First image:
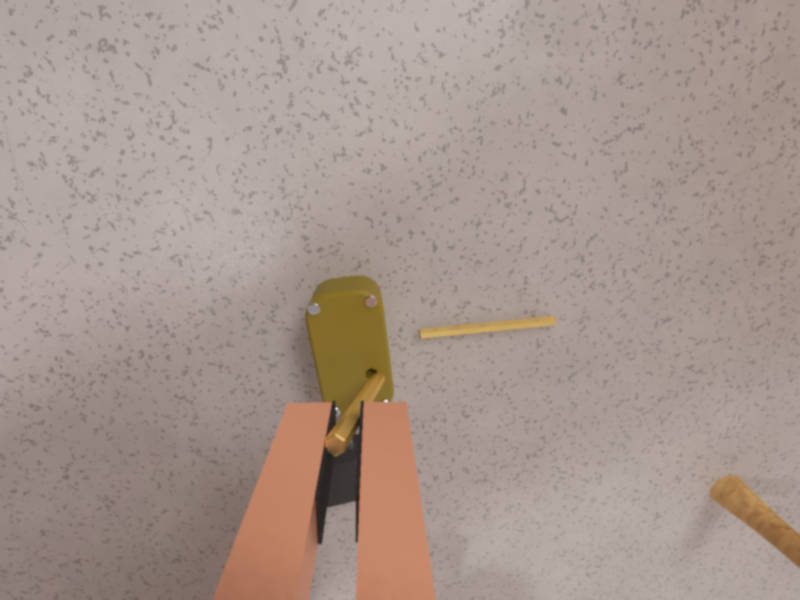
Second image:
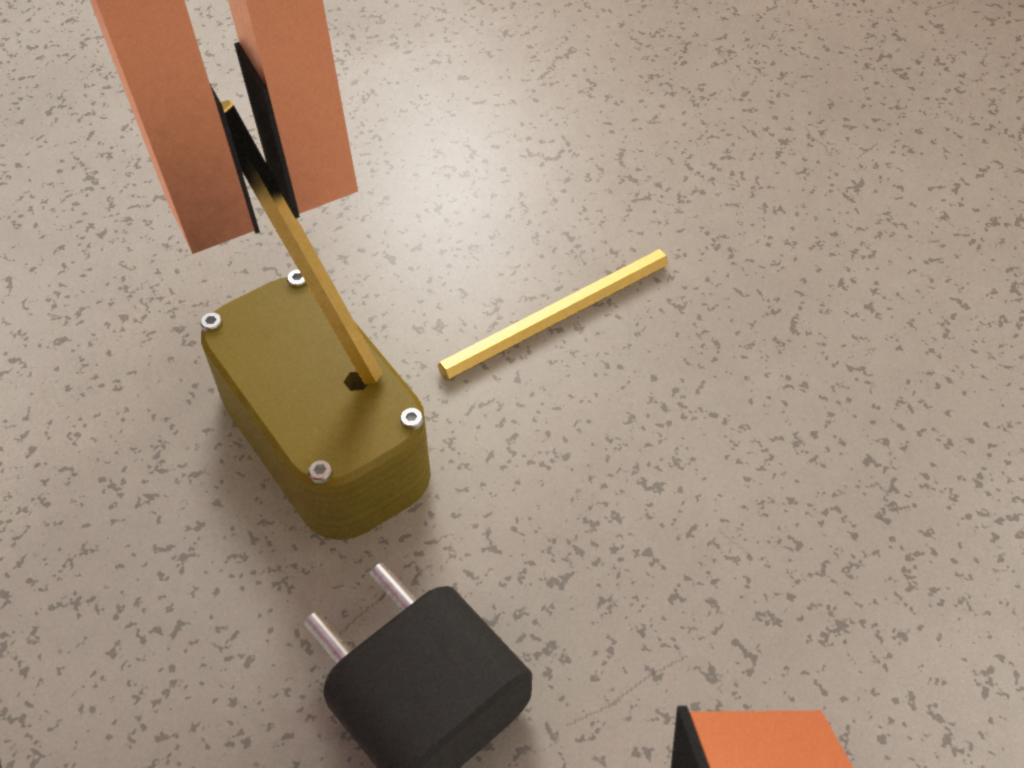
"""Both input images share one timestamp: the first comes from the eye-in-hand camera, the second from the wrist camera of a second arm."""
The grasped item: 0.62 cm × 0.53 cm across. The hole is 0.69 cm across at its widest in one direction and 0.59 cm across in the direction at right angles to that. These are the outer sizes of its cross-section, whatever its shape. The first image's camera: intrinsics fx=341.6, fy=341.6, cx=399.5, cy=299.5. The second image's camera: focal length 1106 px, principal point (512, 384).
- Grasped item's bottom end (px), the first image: (379, 377)
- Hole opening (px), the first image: (371, 373)
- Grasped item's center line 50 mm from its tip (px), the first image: (357, 410)
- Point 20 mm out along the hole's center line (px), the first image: (372, 398)
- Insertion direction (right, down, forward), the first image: [-0.10, -0.33, 0.94]
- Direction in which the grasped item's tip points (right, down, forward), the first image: [0.09, 0.00, 1.00]
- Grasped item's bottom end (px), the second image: (372, 376)
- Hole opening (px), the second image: (356, 380)
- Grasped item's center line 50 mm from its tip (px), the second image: (283, 218)
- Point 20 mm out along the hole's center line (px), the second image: (347, 331)
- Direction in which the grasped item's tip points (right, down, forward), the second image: [0.32, 0.70, 0.64]
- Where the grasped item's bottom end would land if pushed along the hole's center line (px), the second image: (373, 379)
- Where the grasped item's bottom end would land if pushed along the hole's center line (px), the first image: (379, 376)

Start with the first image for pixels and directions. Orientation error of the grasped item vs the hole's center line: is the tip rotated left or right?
Right

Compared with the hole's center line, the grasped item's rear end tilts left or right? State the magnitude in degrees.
Left, 10°

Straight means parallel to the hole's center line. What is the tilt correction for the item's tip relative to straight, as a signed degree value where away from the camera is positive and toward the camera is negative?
-20°

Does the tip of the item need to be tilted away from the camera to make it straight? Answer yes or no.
no

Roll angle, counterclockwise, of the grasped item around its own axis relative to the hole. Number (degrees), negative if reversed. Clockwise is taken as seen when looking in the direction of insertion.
-8

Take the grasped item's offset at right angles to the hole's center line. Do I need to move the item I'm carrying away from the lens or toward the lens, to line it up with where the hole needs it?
I need to move it toward the lens.

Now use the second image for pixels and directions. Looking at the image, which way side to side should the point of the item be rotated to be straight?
Left

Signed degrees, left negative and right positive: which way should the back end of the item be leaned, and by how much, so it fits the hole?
+16°
